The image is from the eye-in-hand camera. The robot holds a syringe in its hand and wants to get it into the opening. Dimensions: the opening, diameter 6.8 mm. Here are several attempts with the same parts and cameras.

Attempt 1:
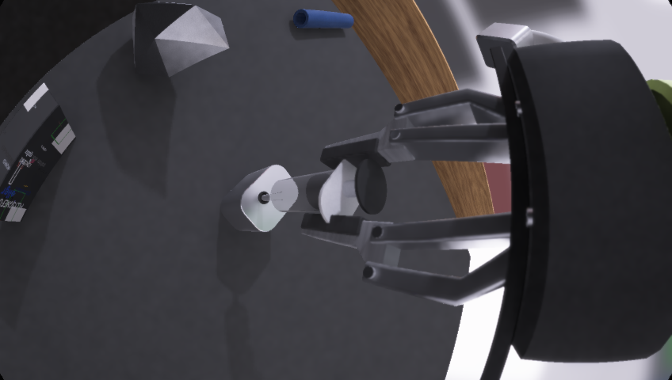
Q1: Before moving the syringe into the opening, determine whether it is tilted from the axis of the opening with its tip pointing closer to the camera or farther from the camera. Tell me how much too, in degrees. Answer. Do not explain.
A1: 1° closer
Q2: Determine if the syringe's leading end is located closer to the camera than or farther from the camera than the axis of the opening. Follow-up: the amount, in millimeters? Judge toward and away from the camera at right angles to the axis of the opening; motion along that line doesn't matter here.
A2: 2 mm closer
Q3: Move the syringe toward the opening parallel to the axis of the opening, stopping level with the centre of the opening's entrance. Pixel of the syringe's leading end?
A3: [262, 198]

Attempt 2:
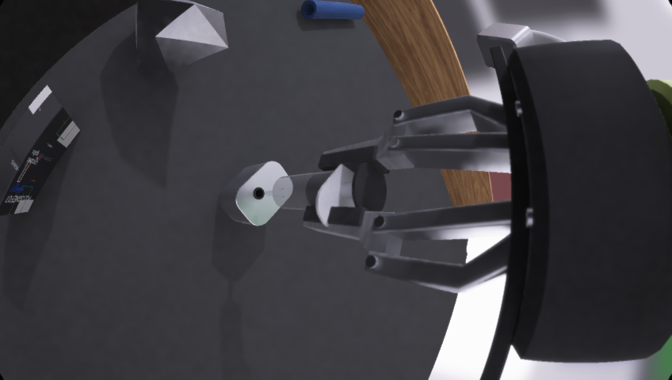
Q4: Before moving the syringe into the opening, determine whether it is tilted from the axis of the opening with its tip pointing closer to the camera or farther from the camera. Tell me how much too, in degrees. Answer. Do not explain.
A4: 0°
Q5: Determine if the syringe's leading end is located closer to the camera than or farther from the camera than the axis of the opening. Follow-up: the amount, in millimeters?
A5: 0 mm
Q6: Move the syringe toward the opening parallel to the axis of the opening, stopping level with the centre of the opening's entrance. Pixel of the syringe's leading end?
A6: [259, 193]

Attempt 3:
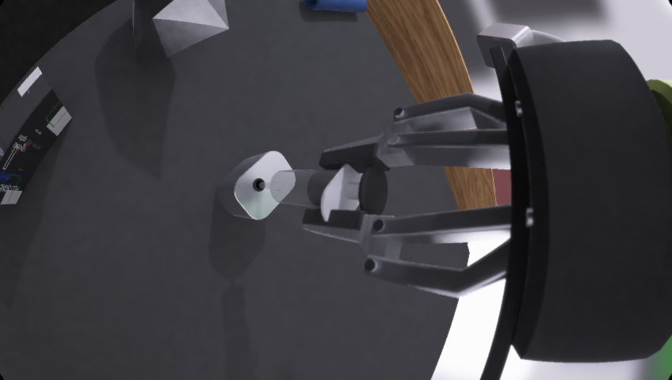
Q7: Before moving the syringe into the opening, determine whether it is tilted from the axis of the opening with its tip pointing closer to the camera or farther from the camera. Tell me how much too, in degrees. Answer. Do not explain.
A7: 5° closer
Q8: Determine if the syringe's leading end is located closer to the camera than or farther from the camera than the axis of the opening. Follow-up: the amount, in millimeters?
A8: 1 mm farther
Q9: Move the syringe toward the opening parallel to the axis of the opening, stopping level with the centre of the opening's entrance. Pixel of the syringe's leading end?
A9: [261, 185]

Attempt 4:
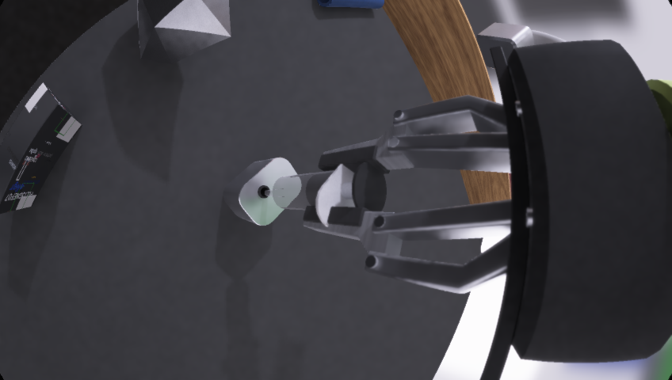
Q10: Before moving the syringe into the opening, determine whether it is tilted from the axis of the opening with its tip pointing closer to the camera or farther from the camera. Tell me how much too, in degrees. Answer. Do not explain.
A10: 4° closer
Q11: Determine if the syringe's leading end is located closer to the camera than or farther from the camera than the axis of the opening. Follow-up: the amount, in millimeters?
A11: 2 mm farther
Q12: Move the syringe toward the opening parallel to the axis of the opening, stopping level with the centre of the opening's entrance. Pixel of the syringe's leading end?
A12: [266, 193]
